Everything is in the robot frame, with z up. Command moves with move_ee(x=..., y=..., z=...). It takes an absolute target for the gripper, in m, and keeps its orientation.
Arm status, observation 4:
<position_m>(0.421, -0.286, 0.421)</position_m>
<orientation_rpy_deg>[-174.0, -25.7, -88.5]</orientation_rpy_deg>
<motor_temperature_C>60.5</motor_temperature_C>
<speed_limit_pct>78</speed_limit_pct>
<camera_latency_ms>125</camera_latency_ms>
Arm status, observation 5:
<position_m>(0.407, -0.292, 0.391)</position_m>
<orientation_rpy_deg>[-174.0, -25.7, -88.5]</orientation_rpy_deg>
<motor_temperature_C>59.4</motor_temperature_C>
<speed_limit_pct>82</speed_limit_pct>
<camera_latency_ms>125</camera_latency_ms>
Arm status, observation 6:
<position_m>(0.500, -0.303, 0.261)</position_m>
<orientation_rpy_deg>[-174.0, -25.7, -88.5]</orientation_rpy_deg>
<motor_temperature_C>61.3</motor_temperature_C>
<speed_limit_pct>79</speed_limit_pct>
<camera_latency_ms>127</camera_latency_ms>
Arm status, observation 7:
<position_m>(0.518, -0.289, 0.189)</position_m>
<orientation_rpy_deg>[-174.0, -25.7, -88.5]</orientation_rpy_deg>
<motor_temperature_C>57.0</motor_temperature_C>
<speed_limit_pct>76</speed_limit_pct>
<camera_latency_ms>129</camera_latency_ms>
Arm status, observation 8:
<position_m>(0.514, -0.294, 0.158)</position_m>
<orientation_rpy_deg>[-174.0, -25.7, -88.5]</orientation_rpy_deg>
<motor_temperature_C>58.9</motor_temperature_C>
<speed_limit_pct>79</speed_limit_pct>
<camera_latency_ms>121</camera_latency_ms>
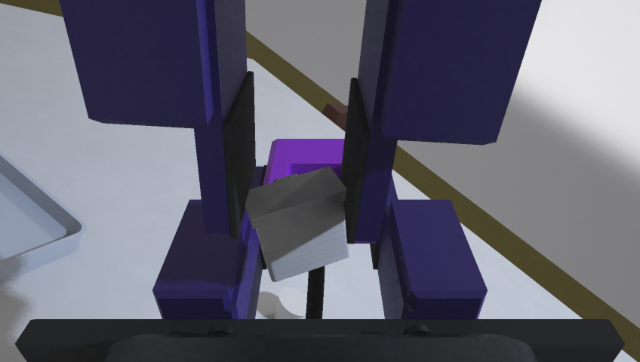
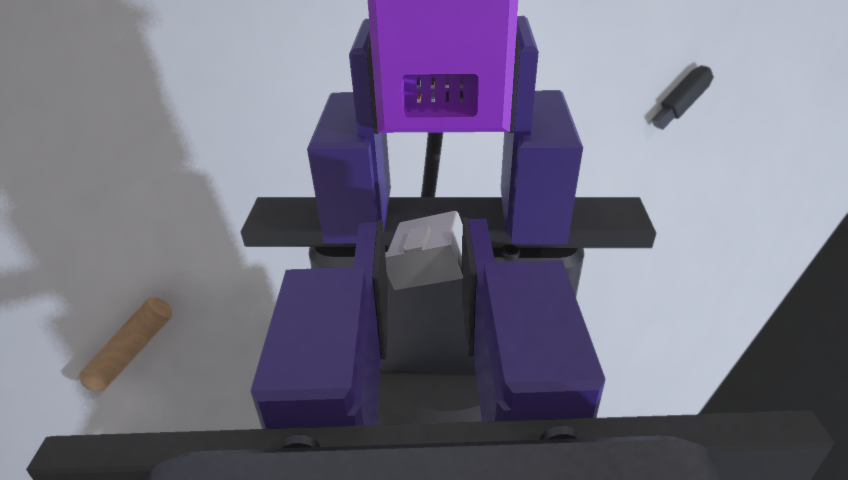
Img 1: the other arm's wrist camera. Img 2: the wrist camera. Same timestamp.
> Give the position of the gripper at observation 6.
(0.500, -0.303, 0.261)
